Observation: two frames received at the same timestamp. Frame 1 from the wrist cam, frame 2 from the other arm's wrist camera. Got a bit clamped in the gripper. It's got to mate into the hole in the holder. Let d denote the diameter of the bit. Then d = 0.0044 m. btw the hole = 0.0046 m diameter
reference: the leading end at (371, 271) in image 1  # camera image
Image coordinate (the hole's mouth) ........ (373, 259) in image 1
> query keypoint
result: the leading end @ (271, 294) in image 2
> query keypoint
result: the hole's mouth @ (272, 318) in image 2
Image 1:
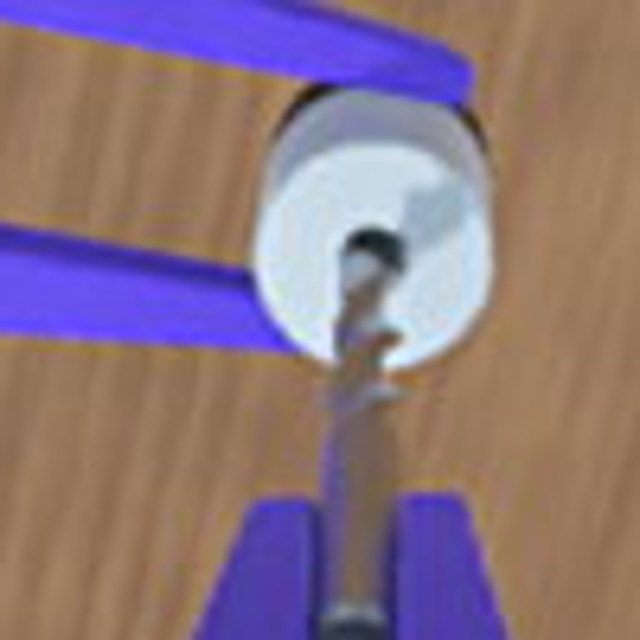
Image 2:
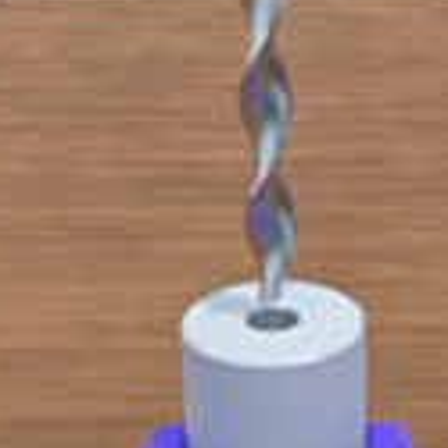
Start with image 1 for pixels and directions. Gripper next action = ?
It's lined up and straight, so guide it straight in.
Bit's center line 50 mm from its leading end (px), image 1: (355, 594)
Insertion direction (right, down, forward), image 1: [-0.01, -0.29, 0.96]
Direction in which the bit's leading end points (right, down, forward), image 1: [-0.01, -0.29, 0.96]
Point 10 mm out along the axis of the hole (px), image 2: (268, 213)
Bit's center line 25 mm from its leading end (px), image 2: (261, 15)
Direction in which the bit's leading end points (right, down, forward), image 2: [0.03, 0.91, 0.41]
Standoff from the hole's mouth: 2.4 mm
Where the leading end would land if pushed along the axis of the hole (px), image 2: (272, 319)
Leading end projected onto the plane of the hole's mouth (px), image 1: (372, 260)
